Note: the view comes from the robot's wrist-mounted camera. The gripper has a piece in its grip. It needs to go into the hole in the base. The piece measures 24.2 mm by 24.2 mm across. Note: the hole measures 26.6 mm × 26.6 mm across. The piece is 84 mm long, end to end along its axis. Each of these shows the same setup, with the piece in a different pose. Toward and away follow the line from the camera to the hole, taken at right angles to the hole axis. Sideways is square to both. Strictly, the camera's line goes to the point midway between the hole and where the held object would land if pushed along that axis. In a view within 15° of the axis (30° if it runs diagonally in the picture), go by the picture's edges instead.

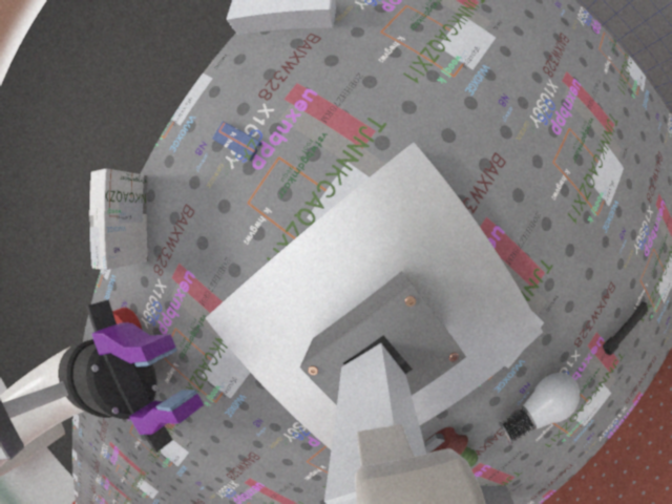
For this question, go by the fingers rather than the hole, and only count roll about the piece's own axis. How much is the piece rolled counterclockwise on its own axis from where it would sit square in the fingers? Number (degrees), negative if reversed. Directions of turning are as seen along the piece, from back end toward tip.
+28

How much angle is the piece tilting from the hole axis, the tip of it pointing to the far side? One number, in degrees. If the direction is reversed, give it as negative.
-1

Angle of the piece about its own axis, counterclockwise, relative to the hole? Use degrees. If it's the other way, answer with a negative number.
-3
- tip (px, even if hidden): [374, 370]
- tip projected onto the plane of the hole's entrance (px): [374, 369]
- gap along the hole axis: 1.6 mm

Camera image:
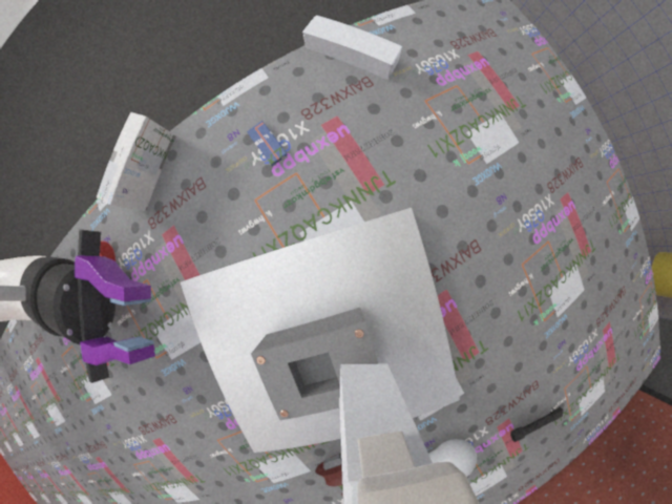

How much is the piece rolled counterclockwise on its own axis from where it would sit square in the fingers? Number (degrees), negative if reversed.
-9

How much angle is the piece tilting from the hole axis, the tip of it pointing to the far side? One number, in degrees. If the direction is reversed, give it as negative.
0

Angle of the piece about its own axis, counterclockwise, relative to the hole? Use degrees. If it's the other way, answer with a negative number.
-18
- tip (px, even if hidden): [363, 383]
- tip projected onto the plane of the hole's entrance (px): [359, 365]
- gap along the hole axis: 24.4 mm

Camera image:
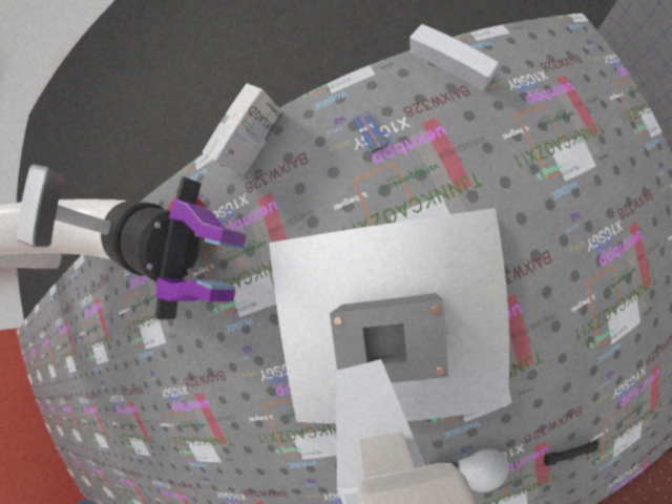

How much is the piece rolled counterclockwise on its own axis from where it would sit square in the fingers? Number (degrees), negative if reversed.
+6

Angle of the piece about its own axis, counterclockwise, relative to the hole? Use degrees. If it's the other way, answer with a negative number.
+6
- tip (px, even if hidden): [363, 383]
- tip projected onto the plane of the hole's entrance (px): [371, 360]
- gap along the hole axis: 38.6 mm

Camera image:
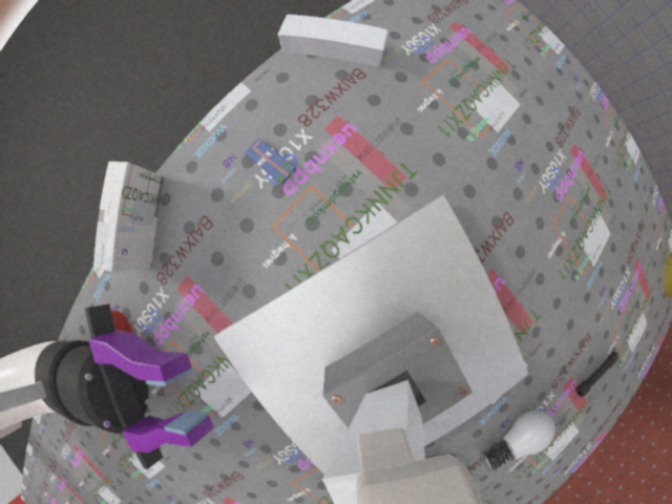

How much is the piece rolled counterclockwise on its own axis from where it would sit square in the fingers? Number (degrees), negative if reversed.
+15

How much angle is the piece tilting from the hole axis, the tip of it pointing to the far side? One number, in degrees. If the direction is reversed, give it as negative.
+15

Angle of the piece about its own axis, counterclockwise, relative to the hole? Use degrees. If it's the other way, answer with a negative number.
-10
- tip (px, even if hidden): [393, 405]
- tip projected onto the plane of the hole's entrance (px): [391, 398]
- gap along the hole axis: 7.8 mm

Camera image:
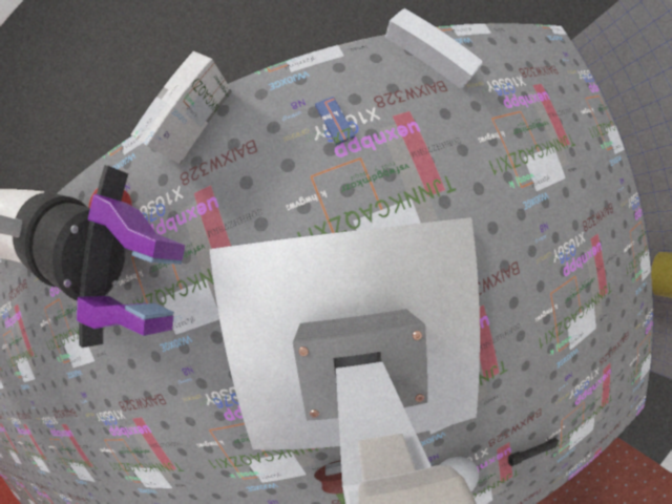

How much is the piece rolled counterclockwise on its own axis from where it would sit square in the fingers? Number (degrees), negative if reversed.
-1

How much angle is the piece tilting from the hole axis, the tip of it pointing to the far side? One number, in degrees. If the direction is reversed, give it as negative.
0

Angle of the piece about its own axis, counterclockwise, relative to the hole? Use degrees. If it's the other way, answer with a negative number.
0
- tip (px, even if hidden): [361, 384]
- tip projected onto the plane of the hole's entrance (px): [359, 376]
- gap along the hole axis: 10.0 mm

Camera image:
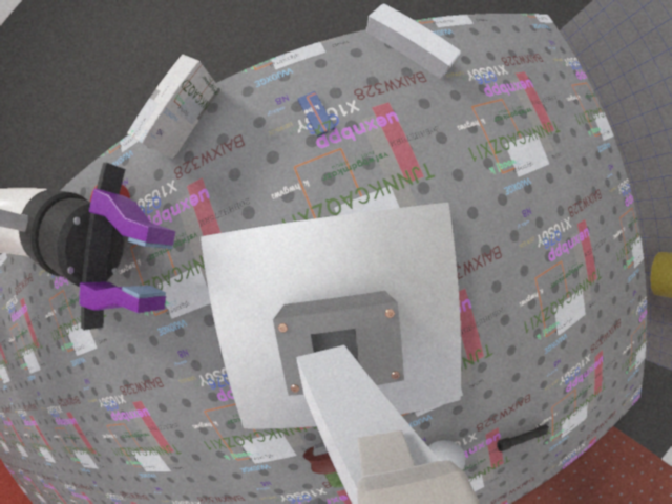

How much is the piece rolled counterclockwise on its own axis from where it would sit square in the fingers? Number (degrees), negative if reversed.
+2

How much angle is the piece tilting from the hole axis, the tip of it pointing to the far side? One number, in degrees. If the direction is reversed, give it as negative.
-7

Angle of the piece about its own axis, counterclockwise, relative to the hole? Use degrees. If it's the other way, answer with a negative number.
0
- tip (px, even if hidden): [323, 369]
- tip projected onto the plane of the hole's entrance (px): [324, 349]
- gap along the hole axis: 27.5 mm

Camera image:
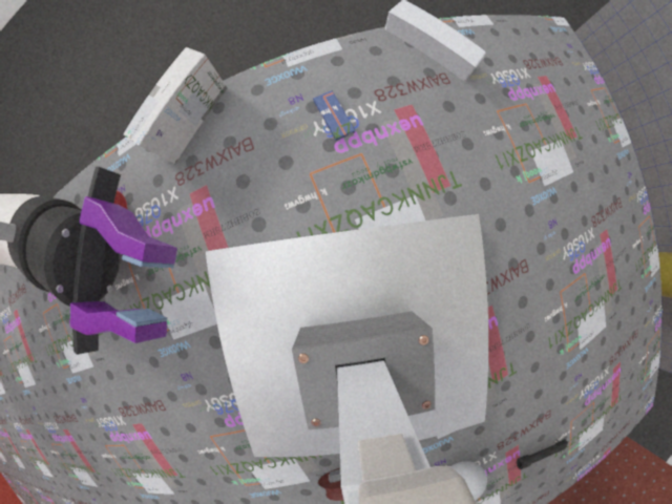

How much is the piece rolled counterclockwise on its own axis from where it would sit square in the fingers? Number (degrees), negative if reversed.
0

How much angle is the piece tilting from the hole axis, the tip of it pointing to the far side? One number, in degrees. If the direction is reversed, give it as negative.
0

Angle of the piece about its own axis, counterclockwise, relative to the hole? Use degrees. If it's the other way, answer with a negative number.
0
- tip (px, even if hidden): [363, 383]
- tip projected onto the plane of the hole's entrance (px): [362, 383]
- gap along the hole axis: 0.5 mm

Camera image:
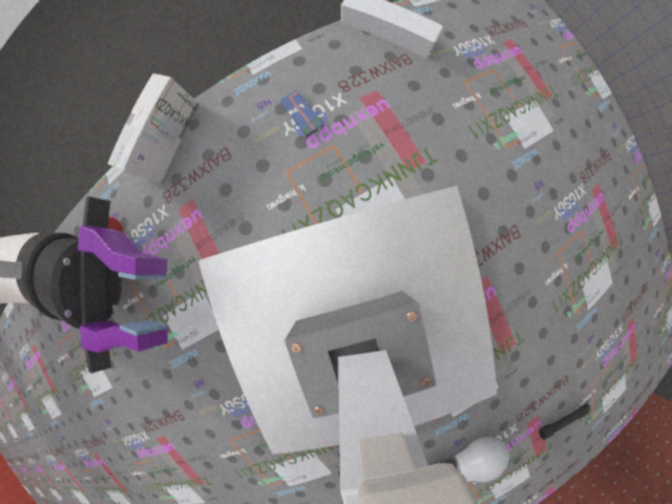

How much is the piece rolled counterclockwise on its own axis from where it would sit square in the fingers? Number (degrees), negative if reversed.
0

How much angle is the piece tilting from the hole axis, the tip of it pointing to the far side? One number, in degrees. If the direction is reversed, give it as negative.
-5

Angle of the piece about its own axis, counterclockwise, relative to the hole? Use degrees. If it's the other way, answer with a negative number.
-8
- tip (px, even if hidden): [364, 372]
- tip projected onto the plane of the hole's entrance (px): [363, 368]
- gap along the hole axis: 5.9 mm
